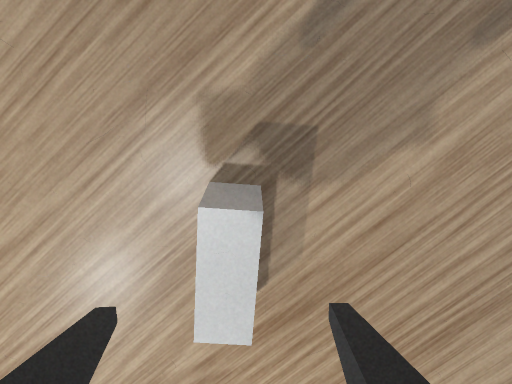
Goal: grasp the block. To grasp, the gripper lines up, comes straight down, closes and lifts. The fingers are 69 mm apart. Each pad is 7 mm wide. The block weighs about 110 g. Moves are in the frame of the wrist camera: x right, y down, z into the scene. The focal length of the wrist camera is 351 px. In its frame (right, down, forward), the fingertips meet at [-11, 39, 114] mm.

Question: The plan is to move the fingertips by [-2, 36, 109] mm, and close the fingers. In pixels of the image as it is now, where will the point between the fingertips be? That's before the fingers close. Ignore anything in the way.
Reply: [235, 310]

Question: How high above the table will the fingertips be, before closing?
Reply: 17 mm

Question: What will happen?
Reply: It's held firmly, and lifts cleanly.

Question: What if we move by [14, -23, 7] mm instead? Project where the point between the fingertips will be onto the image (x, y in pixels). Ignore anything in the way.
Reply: [264, 237]

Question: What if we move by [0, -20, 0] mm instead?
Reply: [223, 250]
